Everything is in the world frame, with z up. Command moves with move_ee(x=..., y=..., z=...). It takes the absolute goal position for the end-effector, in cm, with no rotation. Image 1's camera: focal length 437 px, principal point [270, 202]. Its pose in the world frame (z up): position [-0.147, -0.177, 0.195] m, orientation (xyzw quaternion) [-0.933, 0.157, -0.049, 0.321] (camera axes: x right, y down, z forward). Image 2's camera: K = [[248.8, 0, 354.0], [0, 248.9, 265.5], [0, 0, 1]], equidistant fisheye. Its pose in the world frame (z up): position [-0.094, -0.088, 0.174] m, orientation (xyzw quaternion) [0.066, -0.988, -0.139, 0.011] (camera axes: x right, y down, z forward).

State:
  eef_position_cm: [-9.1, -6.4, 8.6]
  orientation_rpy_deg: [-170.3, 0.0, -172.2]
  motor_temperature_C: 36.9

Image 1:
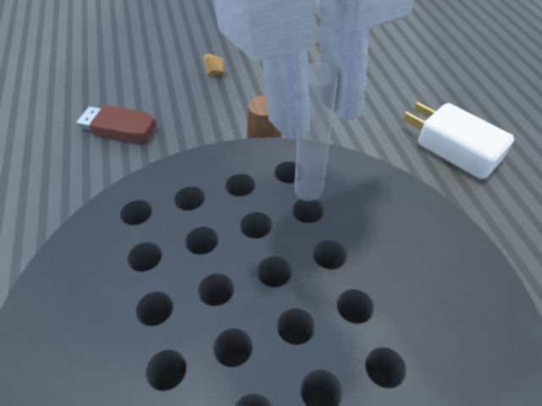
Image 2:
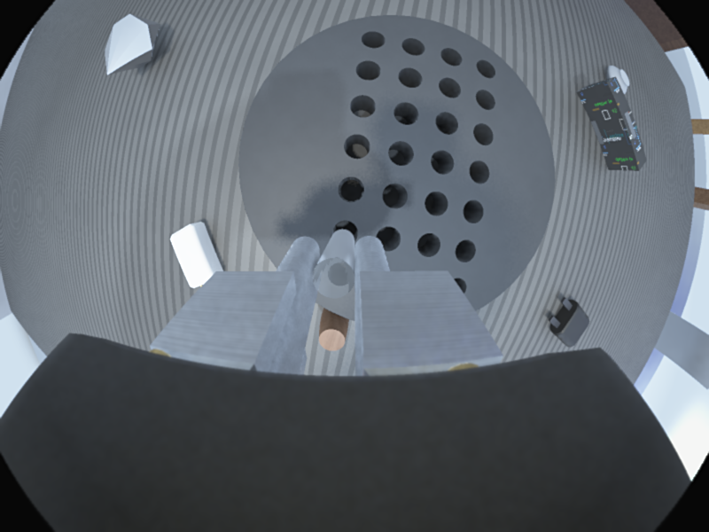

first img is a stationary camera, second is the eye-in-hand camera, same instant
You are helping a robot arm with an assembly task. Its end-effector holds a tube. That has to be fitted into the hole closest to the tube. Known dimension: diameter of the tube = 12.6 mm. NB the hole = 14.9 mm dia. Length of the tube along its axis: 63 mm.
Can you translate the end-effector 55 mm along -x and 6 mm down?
move_ee(x=-14.6, y=-6.4, z=8.0)
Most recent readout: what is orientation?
[-170.3, 0.0, -172.2]
